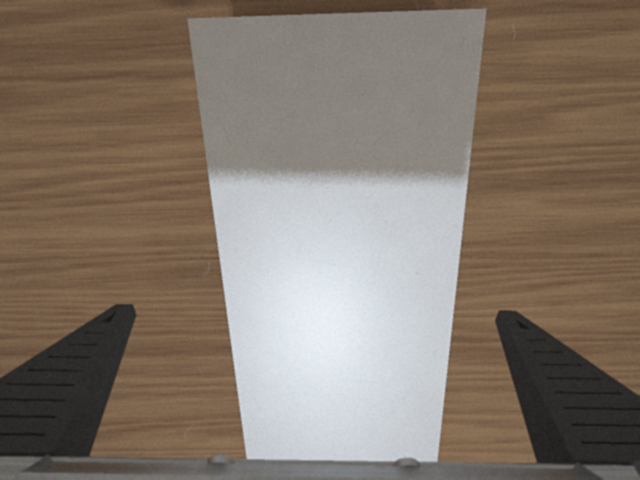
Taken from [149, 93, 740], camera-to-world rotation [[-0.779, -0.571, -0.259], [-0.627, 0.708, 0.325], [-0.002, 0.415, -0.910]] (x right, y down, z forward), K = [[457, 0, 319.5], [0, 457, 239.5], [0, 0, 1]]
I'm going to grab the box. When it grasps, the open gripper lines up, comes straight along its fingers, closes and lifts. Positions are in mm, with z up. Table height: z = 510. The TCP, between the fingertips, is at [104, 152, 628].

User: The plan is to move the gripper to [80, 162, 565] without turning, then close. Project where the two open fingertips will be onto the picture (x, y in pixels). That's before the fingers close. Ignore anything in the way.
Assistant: [225, 273] and [465, 277]

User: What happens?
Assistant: It's held firmly, and lifts cleanly.

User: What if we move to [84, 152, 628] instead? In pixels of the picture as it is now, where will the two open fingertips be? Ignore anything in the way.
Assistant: [191, 343] and [540, 349]

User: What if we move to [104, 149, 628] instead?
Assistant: [140, 302] and [504, 308]

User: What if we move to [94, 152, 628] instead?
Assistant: [164, 327] and [519, 332]

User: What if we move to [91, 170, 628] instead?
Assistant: [142, 369] and [481, 374]
